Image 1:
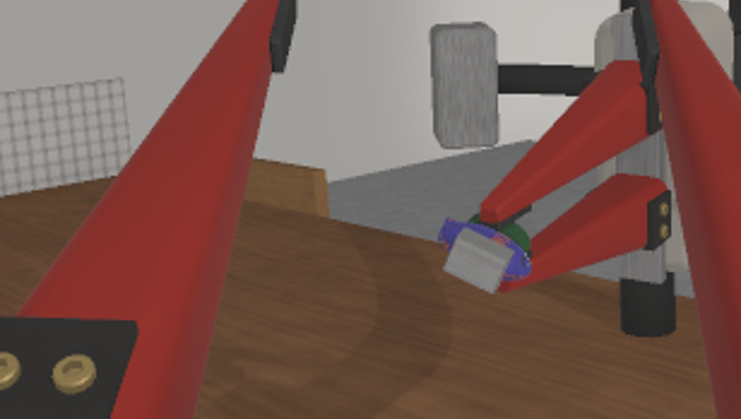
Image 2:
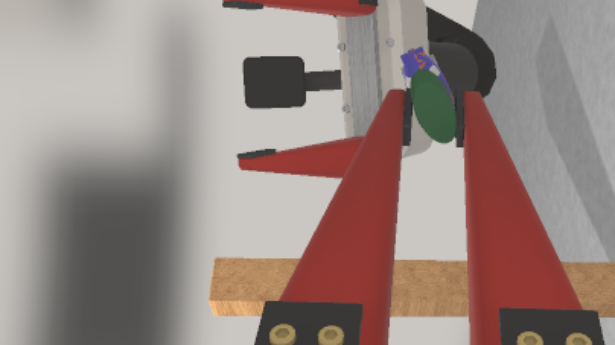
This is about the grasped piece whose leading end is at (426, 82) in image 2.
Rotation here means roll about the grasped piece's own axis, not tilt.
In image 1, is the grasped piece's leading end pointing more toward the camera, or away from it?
toward
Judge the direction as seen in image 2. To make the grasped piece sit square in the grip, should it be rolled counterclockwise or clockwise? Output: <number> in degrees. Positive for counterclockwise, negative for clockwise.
-25
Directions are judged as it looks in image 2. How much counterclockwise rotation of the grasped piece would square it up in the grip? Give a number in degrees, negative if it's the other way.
-25
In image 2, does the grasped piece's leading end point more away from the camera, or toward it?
away
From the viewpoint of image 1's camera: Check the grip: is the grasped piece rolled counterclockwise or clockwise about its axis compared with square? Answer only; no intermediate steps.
clockwise
